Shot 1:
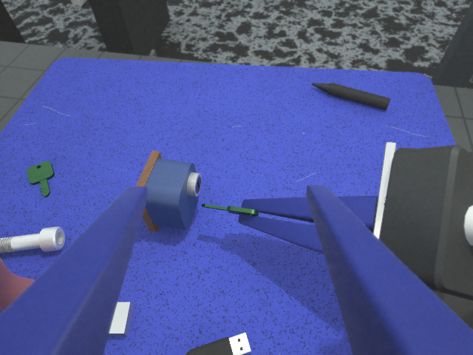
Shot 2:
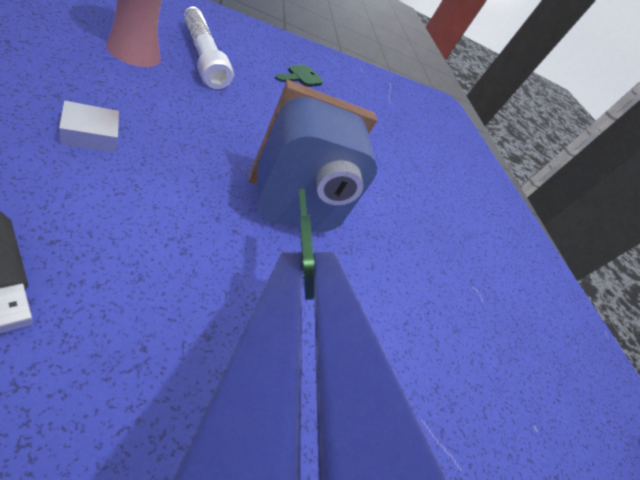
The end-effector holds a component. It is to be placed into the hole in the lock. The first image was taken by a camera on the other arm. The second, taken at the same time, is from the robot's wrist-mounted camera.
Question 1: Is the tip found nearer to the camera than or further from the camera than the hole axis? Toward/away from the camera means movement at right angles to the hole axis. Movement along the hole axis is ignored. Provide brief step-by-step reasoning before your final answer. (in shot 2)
Shot 2: tip at [301, 191], hole at [340, 188]
Shot 1: tip at [202, 205], hole at [198, 185]
Let g be the gap along the axis, d the offset away from shot 2's camera, and s the offset to the right in shot 2
s ≈ -15.0 mm
In shot 2 it looks -1.8 mm out along the axis: 0.7 g + 0.72 d + 0.05 s = -1.8
In shot 1 it looks 4.9 mm out along the axis: 0.97 g + 0.25 d + 0.01 s = 4.9
Solving: g = 7.4 mm, d = -8.7 mm
Answer: nearer
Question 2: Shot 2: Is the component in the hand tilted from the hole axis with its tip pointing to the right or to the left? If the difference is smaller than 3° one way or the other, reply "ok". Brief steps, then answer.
Tip at [301, 191]
30 mm back along its center line: [306, 255]
If it were straight, that would be at [306, 255]
The difference has a component of 0.0 px to the right
At about 3.09 px/mm, that's 0.0 / 3.09 = 0.0 mm
Its back end leans asin(0.0 / 30) = 0° that way
Answer: ok
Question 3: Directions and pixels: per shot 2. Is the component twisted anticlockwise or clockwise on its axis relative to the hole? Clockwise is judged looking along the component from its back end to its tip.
anticlockwise
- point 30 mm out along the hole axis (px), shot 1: [236, 190]
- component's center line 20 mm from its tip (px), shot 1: [228, 209]
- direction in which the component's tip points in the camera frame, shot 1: [-0.98, -0.14, 0.13]
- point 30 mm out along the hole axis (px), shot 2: [350, 247]
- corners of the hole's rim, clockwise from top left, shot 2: [342, 180], [348, 182], [338, 196], [332, 195]
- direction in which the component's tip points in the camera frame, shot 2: [-0.09, -0.77, 0.63]
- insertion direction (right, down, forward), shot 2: [-0.09, -0.77, 0.63]
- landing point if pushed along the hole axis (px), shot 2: [300, 177]
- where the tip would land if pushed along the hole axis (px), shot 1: [192, 203]
